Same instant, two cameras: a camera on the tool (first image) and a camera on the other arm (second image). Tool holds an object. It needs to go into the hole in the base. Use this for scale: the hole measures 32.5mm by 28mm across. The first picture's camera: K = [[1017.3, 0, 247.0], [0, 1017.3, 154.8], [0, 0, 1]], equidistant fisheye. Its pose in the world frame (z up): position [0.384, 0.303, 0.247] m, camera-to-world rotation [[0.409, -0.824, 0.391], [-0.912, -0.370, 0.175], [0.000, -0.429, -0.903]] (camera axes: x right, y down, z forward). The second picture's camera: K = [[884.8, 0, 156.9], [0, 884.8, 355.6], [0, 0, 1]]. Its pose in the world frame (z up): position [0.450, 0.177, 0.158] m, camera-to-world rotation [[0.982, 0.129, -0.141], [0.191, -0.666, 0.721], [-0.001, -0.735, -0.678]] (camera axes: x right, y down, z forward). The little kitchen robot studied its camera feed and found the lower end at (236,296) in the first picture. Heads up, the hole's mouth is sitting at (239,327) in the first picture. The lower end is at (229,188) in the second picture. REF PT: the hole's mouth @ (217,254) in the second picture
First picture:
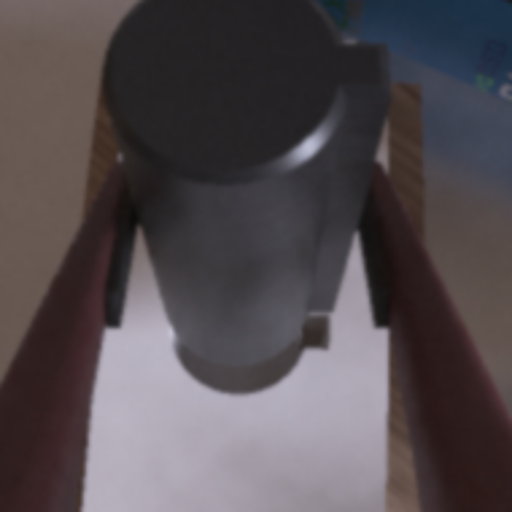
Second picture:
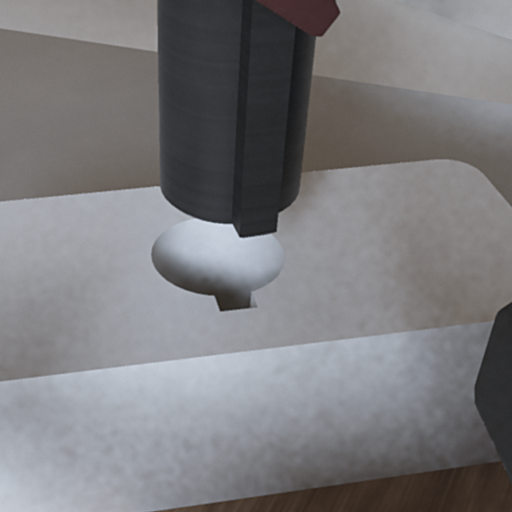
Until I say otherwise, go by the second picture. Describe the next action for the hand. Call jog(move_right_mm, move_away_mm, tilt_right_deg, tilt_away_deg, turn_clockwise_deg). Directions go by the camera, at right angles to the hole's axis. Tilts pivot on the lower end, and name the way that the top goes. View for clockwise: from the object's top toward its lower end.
jog(-1.6, -0.9, 1, 0, 3)

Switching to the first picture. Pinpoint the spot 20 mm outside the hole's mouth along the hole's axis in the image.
(238,298)

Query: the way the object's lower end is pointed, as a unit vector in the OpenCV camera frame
[0.00, 0.42, 0.91]

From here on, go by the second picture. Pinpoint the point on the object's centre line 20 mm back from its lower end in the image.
(233,94)

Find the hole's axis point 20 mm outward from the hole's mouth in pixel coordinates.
(222,170)

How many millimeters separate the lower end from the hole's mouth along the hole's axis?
16 mm

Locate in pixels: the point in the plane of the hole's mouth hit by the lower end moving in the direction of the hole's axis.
(225,252)

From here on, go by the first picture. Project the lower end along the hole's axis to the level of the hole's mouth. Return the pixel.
(237,319)
